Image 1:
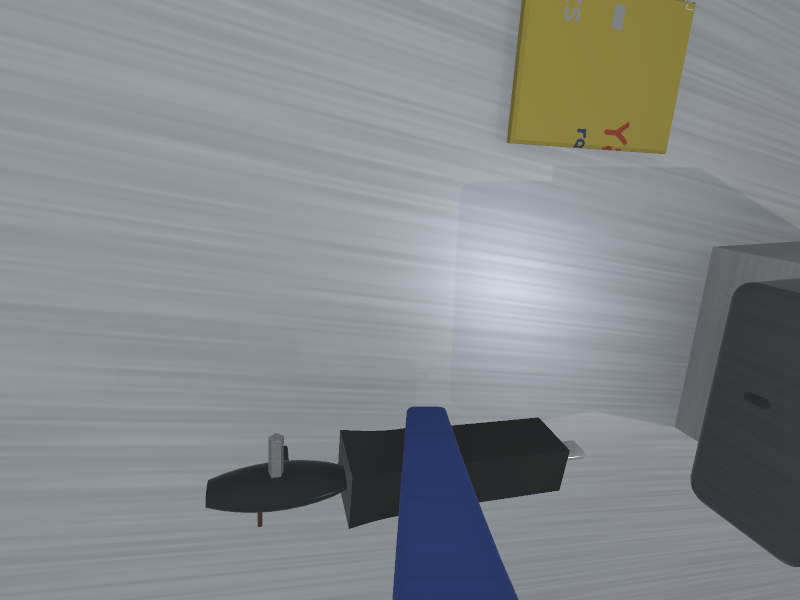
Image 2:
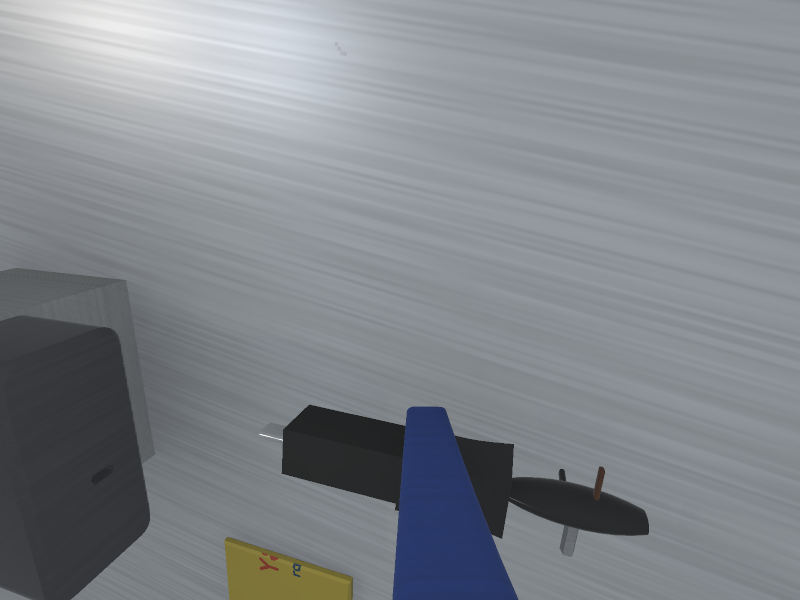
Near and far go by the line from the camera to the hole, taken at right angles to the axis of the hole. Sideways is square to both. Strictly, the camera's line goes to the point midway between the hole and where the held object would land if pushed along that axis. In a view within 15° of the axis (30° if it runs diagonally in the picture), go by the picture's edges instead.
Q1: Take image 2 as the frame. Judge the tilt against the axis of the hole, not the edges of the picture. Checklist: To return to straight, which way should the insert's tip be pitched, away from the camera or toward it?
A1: The tip should be pitched 4.0° away from the camera.
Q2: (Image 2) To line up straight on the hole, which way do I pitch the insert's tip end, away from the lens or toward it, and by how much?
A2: Away from the lens, 4.0°
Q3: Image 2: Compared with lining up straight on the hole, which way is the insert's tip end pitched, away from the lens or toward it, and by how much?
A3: Toward the lens, 4.0°
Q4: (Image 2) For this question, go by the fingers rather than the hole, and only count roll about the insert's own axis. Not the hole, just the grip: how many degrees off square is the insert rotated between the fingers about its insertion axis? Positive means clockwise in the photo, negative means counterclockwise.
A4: 4.0°
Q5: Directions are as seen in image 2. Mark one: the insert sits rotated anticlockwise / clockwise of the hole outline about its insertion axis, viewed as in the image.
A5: clockwise
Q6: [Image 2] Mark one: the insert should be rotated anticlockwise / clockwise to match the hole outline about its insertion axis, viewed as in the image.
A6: anticlockwise
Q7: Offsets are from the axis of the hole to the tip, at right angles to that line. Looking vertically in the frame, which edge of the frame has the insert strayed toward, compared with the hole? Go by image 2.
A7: The top edge
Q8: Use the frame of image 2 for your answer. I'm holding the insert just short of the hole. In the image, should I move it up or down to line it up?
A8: down
